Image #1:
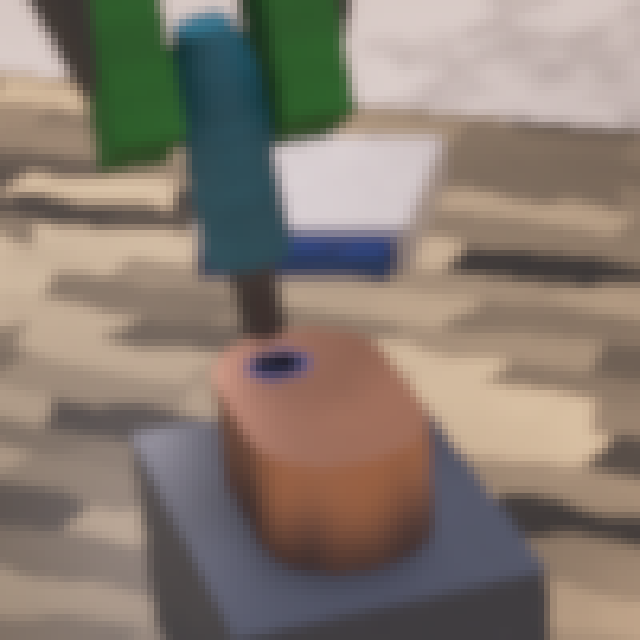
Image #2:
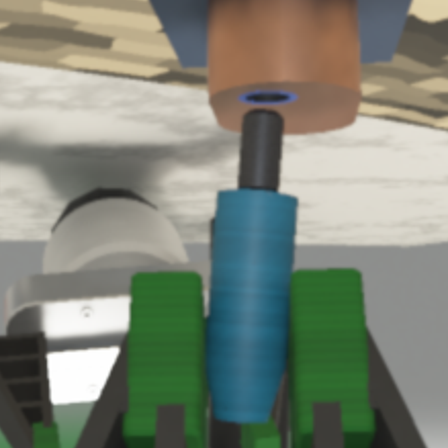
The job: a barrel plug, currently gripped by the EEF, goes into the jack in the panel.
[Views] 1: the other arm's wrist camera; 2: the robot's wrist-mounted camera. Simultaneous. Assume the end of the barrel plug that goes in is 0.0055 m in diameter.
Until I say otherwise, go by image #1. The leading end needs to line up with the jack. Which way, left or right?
right
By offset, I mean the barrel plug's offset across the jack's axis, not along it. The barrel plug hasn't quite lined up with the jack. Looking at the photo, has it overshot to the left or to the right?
It has overshot to the left.
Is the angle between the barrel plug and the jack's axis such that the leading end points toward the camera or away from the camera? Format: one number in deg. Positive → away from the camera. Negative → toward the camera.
1
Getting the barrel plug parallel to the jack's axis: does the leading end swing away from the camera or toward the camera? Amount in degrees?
toward, 1 degree
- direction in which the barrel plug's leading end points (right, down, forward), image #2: [0.08, -1.00, 0.03]
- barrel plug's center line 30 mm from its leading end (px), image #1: [218, 102]
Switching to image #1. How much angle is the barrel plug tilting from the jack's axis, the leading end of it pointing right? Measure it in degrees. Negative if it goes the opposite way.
5
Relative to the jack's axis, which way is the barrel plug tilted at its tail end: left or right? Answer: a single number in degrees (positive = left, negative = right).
5
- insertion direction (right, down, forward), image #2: [-0.02, -1.00, 0.04]
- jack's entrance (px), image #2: [267, 97]
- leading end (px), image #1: [265, 334]
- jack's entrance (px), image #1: [277, 364]
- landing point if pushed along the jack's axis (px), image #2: [263, 92]
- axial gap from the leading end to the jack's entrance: 3 mm
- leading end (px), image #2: [263, 111]
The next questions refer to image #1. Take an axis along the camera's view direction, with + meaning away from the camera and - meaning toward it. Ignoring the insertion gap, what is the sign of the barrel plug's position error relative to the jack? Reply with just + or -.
+
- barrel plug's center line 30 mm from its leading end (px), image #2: [246, 343]
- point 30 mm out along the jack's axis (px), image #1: [255, 127]
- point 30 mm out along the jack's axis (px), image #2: [272, 323]
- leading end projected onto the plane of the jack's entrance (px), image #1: [267, 354]
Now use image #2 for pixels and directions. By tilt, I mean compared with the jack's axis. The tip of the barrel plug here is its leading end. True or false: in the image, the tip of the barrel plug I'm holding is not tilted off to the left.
True
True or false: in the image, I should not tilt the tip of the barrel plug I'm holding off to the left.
False
